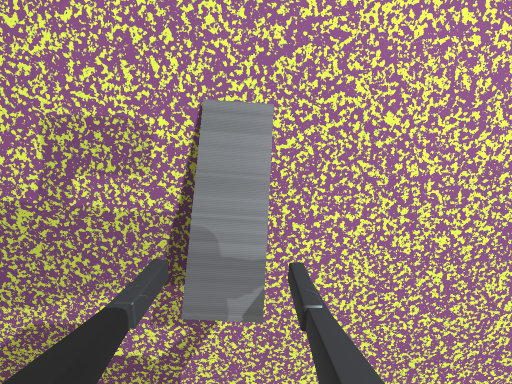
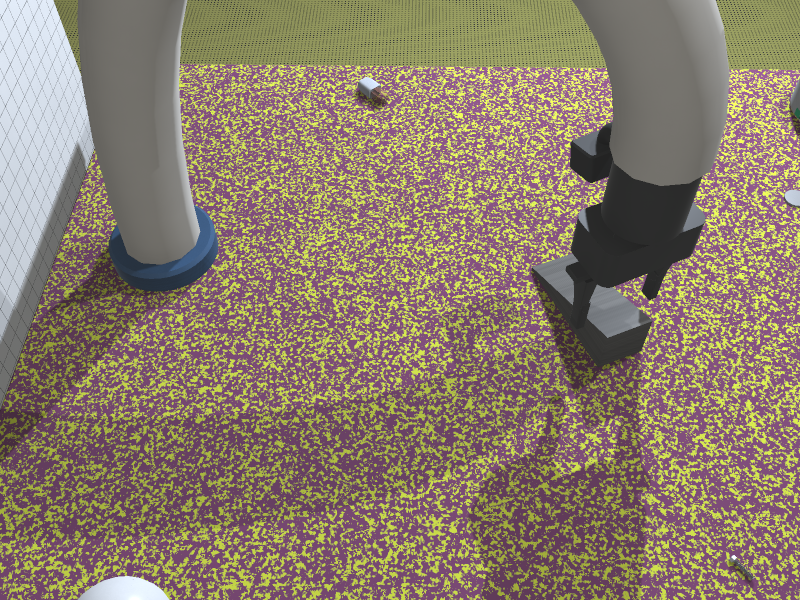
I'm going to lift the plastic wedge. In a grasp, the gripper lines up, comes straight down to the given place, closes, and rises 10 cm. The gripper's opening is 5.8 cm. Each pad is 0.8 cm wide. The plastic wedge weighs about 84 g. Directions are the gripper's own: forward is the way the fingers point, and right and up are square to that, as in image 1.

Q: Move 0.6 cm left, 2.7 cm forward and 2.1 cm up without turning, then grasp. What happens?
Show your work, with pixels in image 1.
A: Open fingertips: (175, 210) and (273, 213)
Their height above the table: 0.9 cm
Way in: clear.
The fingers overlap it by 1.7 cm from their tips.
Width at the pads: 3.9 cm
Once gripped, the pads press on it head-on.
Weight: about 84 g
Center of mass: (231, 226), 0.7 cm horizontally from the middle of where it's gripped
The pads can hold that.
Answer: It's held firmly, and lifts cleanly.
